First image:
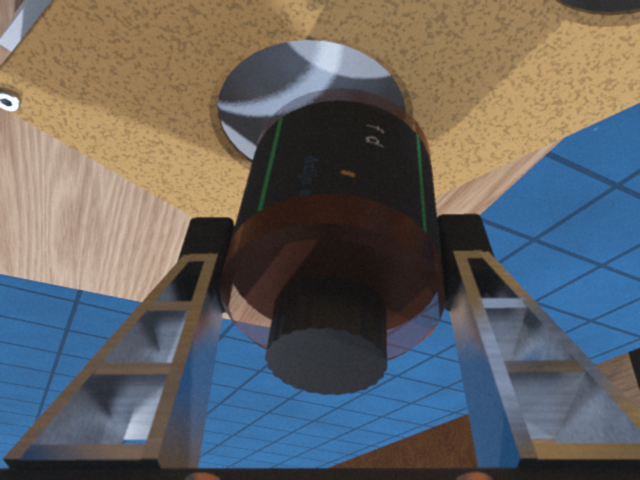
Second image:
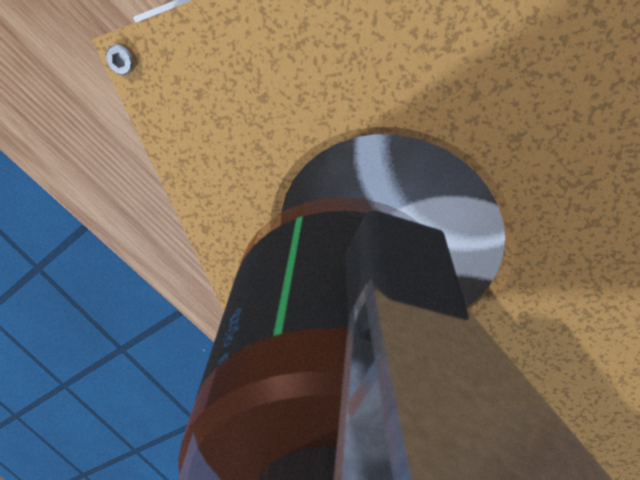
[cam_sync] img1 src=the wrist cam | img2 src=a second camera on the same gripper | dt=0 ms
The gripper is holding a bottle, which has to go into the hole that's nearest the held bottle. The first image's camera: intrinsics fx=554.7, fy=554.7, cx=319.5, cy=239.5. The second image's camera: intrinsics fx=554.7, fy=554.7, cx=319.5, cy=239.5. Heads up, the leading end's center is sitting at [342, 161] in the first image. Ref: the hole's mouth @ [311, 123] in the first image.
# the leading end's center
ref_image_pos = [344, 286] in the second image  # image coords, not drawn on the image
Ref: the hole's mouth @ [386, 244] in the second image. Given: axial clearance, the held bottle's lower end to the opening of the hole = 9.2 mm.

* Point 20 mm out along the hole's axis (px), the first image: [307, 181]
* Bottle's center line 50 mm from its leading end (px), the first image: [329, 314]
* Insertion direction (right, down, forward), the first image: [0.03, -0.83, 0.56]
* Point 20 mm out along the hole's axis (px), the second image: [370, 297]
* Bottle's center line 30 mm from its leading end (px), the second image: [339, 392]
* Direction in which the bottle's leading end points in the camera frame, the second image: [0.06, -0.53, 0.85]
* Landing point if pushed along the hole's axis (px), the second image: [352, 263]
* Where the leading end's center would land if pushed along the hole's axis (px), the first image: [343, 136]

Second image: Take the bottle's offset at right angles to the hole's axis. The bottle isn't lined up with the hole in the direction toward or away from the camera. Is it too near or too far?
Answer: Too far

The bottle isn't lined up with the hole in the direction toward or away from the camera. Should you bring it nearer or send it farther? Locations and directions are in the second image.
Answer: Nearer

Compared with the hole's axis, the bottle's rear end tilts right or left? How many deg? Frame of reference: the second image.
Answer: Right, 11°

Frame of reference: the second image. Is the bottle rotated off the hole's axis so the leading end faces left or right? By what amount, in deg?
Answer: Left, 11°

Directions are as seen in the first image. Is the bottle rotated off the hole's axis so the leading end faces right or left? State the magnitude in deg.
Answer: Right, 3°

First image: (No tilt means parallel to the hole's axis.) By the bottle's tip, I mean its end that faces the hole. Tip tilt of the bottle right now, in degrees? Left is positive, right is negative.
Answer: -3°

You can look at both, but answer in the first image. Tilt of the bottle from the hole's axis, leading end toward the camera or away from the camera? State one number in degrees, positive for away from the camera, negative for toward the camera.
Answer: 10

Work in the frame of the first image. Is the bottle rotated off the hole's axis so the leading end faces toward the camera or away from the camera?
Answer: Away

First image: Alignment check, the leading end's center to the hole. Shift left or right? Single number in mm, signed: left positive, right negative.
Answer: 8.6

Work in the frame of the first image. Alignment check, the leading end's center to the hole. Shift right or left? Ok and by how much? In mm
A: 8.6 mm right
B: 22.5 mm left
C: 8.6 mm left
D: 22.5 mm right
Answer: C

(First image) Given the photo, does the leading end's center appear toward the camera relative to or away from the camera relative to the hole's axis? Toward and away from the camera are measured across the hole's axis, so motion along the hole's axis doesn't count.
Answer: Away

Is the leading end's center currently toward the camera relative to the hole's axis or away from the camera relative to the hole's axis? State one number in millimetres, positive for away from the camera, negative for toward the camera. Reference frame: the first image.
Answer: 4.3
